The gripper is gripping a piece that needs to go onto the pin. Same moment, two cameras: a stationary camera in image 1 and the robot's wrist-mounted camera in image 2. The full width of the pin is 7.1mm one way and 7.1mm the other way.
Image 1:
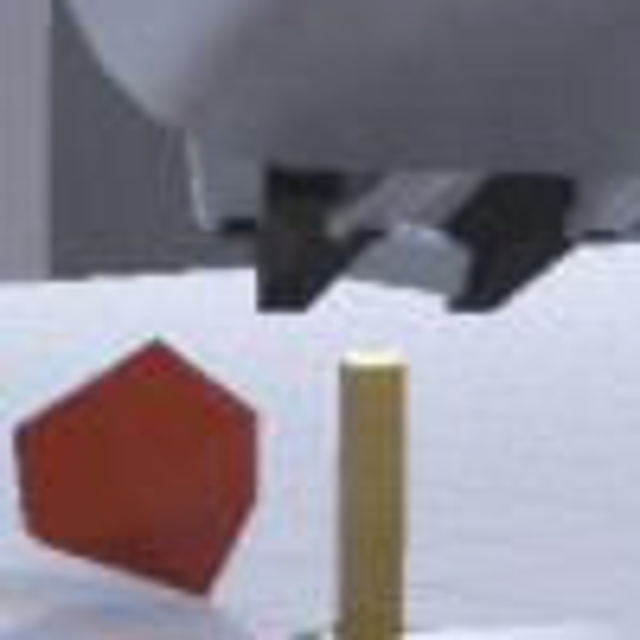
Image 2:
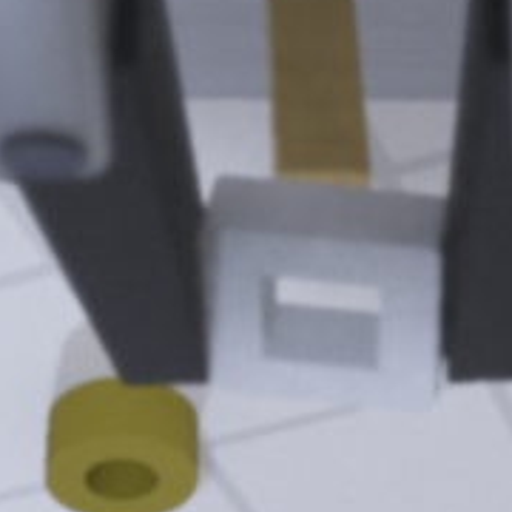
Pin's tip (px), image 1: (373, 358)
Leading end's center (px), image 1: (379, 277)
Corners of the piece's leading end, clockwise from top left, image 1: (298, 255), (425, 277), (462, 300), (331, 277)
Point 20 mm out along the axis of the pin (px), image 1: (376, 190)
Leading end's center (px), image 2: (333, 267)
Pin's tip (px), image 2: (322, 207)
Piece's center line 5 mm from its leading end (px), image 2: (321, 316)
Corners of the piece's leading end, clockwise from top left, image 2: (214, 170), (450, 192), (444, 357), (226, 334)
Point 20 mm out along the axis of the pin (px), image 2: (335, 399)
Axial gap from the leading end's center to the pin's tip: 10.2 mm
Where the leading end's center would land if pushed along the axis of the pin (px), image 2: (326, 173)
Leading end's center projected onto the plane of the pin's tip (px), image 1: (378, 363)
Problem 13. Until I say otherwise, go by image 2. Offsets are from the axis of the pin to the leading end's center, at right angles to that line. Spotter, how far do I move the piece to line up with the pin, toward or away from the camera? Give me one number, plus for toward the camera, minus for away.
-3.4 mm
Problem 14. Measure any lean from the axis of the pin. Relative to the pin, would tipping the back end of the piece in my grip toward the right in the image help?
Yes
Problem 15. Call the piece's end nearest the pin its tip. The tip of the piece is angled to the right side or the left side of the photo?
It is angled to the right side.
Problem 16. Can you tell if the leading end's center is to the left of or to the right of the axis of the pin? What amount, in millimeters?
Right, 0.5 mm
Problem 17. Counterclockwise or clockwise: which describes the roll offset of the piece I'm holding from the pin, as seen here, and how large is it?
Counterclockwise, 4°.
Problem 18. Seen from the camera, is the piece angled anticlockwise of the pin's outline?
Yes
